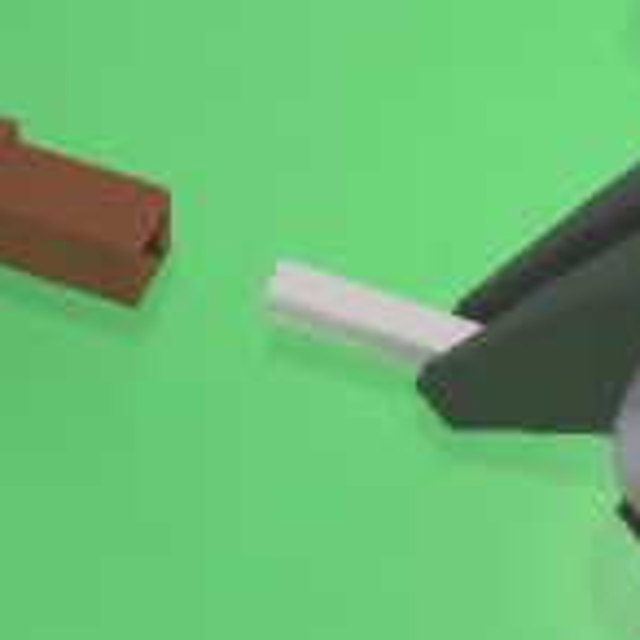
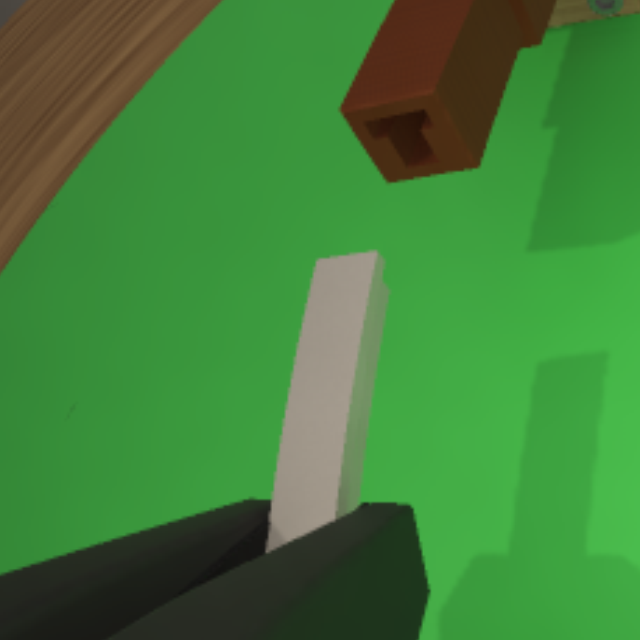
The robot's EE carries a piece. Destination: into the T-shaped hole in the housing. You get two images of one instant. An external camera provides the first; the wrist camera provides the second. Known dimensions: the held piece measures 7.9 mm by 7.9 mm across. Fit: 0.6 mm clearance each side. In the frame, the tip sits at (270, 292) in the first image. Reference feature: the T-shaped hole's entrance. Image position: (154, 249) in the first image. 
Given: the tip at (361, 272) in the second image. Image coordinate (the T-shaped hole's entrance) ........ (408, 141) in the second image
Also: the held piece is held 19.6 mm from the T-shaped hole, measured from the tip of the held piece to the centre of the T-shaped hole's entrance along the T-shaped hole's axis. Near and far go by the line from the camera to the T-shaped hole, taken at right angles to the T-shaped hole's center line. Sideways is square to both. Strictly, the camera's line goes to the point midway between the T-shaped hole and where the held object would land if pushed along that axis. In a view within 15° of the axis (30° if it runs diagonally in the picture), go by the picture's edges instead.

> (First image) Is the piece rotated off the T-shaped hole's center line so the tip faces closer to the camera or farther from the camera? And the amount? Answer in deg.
6° closer
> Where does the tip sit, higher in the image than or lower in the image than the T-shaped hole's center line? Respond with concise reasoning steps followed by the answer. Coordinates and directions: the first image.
Tip at (270, 292), T-shaped hole at (154, 249)
Gap along the axis ≈ 19.6 mm
Pushed straight in, it lands at (153, 255)
Its miss has a component of 5.5 px down in the image
Scale that way ≈ 6.47 px/mm
Offset = 5.5 / 6.47 = 0.9 mm
Final answer: lower
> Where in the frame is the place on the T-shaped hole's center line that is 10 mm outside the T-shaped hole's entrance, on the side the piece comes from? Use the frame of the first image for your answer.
(213, 268)
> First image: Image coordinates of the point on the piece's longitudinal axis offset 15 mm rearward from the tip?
(361, 323)
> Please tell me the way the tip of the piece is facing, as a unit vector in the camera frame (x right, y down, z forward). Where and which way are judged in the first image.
[-0.94, -0.33, 0.13]
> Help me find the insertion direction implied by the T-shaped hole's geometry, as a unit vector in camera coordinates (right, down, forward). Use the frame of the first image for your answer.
[-0.92, -0.32, 0.23]
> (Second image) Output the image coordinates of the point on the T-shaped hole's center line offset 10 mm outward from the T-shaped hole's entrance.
(385, 202)
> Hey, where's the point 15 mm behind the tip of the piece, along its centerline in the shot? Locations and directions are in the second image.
(339, 395)
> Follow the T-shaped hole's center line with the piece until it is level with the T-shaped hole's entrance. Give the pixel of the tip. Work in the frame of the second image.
(407, 145)
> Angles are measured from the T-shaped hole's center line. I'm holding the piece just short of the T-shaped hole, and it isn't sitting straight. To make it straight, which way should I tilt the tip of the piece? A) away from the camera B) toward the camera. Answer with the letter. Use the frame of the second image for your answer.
A
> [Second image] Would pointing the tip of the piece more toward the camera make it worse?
Yes
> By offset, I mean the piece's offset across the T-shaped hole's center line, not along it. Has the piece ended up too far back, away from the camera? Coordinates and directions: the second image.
Yes
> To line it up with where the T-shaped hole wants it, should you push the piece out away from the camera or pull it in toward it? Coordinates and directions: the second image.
Pull in
